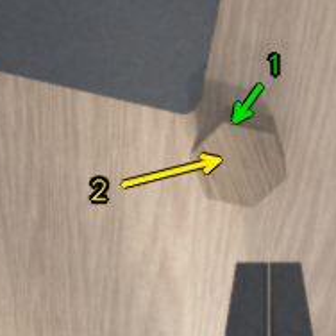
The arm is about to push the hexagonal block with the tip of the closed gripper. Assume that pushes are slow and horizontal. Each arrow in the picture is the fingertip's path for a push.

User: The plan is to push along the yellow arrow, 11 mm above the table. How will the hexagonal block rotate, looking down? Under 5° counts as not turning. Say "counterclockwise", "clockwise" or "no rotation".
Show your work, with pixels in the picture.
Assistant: The push goes from (124, 184) to (218, 160).
In the picture, it goes mostly right.
The center of mass is at (239, 156).
The push's line passes through the center of mass.
Pushing right, through the center of mass, slides it with almost no turn.
Answer: no rotation
